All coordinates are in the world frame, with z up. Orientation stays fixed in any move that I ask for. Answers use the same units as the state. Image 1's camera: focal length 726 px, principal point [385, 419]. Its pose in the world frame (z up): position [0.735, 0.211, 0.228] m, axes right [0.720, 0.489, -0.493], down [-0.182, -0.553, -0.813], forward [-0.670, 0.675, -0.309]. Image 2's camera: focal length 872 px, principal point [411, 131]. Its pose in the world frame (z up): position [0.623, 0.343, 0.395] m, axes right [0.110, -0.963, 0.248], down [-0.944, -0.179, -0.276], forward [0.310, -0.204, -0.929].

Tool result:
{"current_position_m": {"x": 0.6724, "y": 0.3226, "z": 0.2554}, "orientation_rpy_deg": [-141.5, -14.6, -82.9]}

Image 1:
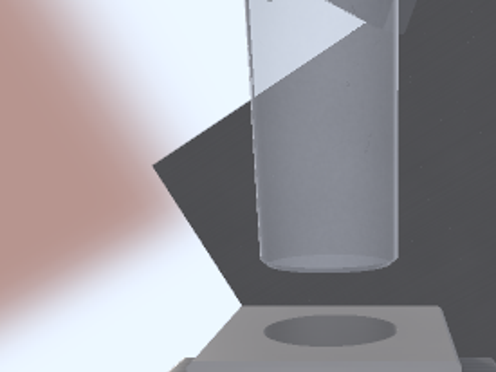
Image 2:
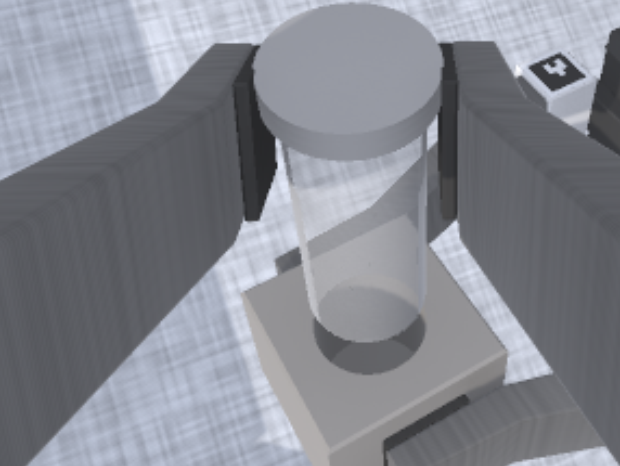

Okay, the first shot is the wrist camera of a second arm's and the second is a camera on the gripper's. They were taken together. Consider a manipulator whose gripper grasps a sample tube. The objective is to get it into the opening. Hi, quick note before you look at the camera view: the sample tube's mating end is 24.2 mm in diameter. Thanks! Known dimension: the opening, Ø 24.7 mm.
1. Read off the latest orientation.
[-141.5, -14.6, -82.9]
